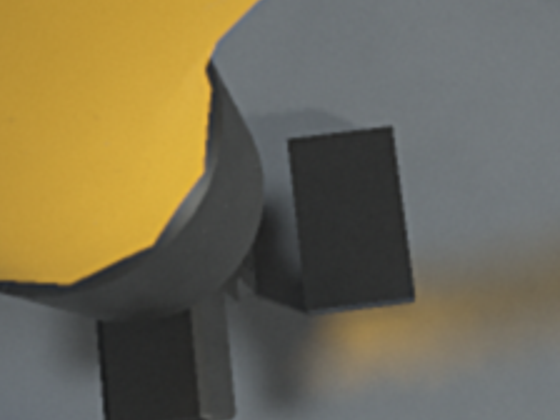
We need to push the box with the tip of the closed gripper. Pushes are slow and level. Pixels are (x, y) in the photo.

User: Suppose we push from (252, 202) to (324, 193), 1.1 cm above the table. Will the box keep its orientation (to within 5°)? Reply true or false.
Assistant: false
